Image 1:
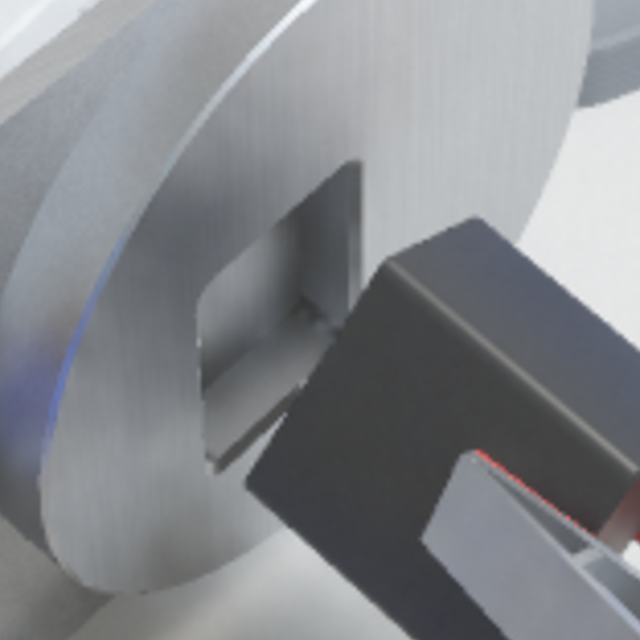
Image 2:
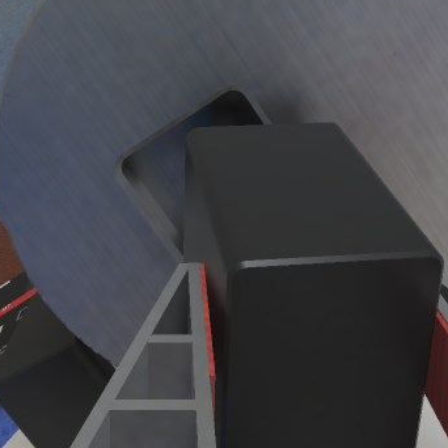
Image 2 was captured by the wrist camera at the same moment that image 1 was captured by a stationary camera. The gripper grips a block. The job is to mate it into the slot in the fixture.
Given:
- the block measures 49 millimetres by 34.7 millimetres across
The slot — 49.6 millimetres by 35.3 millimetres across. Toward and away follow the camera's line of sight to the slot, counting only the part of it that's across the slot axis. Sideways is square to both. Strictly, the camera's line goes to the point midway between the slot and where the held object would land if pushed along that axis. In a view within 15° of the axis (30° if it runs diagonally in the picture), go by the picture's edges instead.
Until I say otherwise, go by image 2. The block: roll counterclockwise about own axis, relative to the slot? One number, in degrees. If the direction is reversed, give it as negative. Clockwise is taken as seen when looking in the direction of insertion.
-34
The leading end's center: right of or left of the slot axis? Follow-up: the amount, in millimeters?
right, 5.2 mm
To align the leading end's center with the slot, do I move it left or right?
left
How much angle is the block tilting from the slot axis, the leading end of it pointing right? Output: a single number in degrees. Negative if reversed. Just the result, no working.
-4
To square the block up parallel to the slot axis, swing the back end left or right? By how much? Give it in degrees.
left, 4°
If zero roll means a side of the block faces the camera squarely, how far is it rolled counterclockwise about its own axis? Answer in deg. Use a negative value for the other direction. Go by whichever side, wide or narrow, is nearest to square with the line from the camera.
-22
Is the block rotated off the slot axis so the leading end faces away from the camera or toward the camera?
toward
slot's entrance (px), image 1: [283, 320]
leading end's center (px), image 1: [360, 348]
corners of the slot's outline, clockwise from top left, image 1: [202, 294], [356, 159], [355, 343], [213, 474]
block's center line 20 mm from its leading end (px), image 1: [453, 429]
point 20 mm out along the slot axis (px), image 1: [375, 389]
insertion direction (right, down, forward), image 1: [-0.73, -0.47, 0.49]
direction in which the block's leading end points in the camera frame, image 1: [-0.73, -0.58, 0.35]
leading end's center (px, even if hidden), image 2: [259, 222]
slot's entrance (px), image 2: [233, 207]
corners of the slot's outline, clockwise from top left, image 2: [115, 166], [238, 86], [348, 248], [228, 321]
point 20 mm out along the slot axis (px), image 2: [240, 243]
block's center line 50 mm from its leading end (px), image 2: [326, 383]
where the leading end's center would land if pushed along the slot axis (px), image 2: [253, 201]
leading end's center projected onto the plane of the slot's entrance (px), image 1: [304, 306]
